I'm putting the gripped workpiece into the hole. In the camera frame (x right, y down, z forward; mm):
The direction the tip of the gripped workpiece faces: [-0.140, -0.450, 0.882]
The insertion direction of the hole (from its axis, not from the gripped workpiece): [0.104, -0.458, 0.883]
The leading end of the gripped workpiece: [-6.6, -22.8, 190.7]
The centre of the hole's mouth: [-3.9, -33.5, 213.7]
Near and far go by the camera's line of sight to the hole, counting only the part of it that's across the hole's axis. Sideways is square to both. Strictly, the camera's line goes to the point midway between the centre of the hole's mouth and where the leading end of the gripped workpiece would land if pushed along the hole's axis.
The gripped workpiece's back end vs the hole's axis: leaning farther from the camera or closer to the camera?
closer
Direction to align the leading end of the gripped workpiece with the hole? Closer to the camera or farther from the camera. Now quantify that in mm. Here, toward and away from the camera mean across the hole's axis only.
farther, 1 mm
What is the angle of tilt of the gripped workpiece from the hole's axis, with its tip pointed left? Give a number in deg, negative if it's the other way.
13
